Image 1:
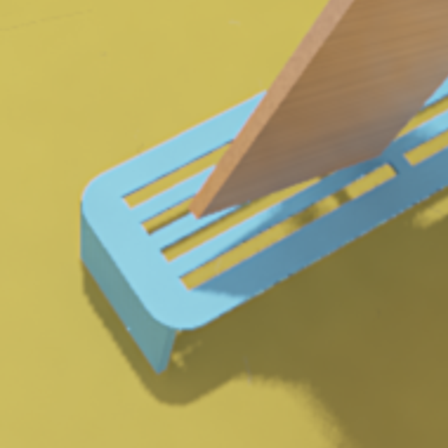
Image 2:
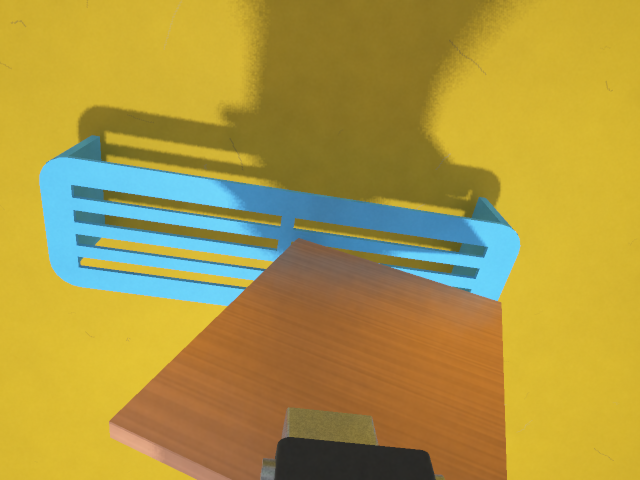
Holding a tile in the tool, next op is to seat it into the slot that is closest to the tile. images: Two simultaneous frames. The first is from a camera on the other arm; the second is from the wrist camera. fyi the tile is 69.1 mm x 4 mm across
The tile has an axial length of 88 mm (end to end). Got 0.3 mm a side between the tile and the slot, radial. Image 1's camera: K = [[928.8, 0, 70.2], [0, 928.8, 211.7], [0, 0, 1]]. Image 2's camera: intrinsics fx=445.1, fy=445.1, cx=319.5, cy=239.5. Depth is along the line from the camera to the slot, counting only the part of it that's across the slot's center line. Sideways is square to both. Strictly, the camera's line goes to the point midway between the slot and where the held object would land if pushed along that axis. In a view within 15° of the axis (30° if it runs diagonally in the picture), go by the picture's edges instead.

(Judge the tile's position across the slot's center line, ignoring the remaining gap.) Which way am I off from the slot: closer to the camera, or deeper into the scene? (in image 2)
Closer to the camera.
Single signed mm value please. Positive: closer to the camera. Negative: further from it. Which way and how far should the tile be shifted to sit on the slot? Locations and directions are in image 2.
-3
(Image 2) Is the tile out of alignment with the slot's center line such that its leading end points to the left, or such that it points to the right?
right
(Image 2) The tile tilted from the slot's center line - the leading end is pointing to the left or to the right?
right
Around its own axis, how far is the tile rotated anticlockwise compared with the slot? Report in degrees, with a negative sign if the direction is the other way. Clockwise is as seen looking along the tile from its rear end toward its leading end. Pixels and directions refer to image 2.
0
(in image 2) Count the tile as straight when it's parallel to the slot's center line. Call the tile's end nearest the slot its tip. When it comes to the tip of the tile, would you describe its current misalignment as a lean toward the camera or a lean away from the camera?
Away
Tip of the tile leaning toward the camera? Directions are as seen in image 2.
No
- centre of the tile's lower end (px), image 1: [290, 180]
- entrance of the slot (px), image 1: [271, 197]
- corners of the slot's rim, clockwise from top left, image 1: [158, 249], [367, 136], [378, 148], [168, 263]
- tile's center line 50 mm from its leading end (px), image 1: [404, 36]
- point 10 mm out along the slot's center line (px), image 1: [279, 178]
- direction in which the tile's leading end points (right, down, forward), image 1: [-0.32, 0.59, 0.74]
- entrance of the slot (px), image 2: [385, 260]
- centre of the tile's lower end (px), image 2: [392, 273]
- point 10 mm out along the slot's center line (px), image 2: [390, 275]
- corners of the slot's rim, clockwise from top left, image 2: [291, 241], [479, 268], [475, 279], [289, 252]
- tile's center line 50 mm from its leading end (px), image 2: [351, 366]
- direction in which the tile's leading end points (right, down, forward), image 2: [0.34, -0.37, 0.86]
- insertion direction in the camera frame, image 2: [-0.01, -0.47, 0.88]
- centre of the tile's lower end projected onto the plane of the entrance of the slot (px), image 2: [387, 253]
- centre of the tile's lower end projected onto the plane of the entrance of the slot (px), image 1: [279, 205]
